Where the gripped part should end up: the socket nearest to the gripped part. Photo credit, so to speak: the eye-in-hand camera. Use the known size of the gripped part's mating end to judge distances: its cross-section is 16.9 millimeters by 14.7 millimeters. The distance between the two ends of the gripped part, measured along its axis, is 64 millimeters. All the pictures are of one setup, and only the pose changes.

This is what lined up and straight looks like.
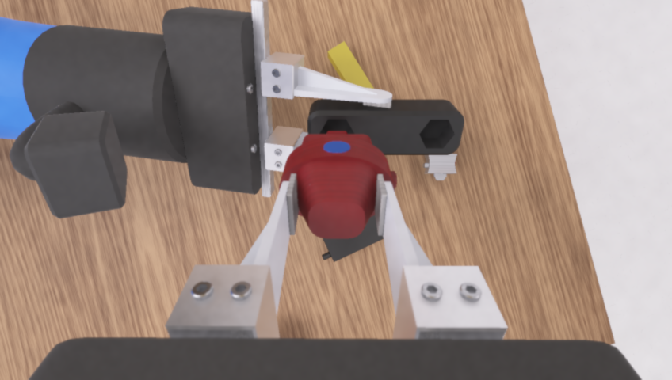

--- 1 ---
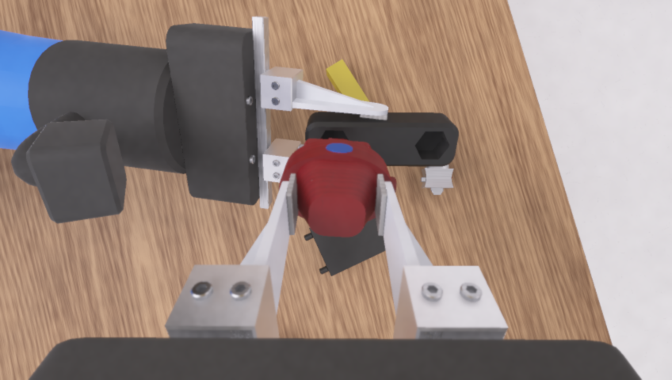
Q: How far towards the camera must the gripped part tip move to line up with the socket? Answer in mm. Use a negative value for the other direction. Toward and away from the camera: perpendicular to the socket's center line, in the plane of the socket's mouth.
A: -1.3
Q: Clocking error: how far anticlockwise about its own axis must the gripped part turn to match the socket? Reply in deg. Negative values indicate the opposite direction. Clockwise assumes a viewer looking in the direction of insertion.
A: 3.5
